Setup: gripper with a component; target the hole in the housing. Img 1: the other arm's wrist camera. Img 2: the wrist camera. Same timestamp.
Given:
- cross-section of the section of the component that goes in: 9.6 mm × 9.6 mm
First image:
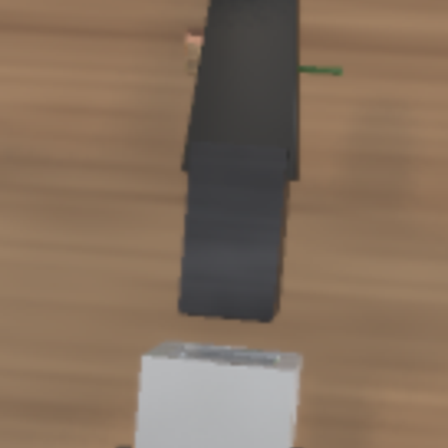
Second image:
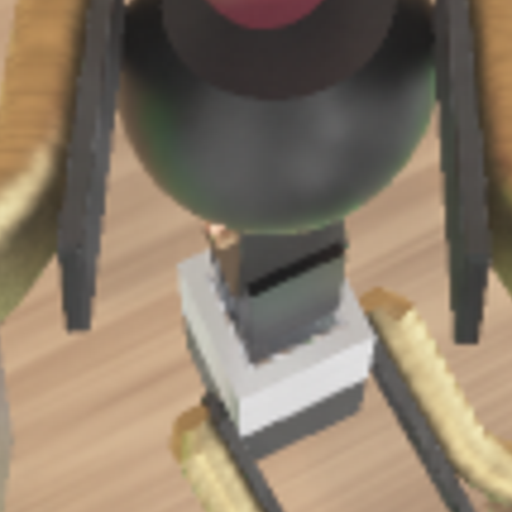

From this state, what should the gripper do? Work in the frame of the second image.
It's lined up and straight, so push it straight in.
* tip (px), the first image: (229,315)
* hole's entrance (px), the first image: (226,354)
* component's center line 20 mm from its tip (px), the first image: (245,121)
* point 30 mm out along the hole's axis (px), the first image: (252,63)
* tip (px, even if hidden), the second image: (275,286)
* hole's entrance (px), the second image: (275,299)
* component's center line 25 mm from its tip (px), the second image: (276,199)
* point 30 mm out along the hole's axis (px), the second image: (277,195)
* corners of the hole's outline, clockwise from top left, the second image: (211,276), (297,236), (340,323), (251,365)
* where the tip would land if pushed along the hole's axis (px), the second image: (275,299)
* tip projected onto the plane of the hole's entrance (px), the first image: (226,354)

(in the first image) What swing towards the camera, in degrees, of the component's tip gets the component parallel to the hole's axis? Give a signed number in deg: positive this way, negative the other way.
0
